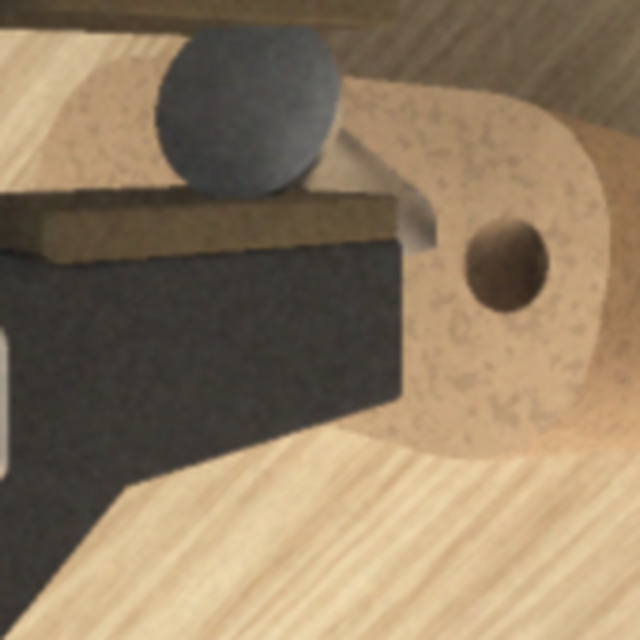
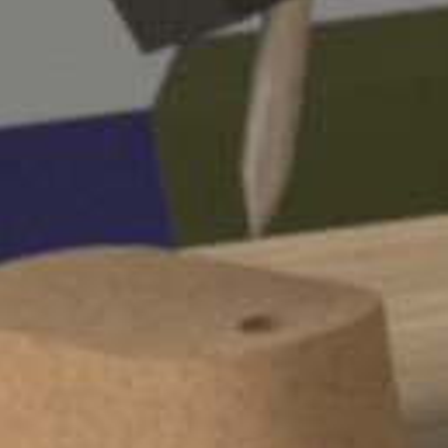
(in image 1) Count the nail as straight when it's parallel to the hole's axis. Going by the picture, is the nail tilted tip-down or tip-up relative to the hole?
tip-down
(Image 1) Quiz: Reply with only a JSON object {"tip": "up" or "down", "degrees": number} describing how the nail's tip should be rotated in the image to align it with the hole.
{"tip": "up", "degrees": 10}
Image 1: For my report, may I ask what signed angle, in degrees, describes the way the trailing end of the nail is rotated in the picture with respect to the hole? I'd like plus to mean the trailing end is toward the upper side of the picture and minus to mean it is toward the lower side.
+10°
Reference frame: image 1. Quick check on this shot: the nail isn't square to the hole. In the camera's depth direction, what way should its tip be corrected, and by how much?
Toward the camera, 14°
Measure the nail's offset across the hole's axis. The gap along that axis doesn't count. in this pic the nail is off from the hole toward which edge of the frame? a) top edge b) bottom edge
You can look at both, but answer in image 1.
a
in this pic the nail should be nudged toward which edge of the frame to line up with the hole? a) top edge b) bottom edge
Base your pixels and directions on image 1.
b
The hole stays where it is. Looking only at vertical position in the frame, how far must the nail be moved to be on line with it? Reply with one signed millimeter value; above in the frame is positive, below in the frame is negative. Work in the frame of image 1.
-0.7 mm
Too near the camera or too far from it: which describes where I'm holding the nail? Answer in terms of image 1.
Too far from it.
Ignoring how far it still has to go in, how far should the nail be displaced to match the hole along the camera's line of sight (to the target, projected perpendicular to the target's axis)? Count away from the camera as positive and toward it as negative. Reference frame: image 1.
-1.6 mm
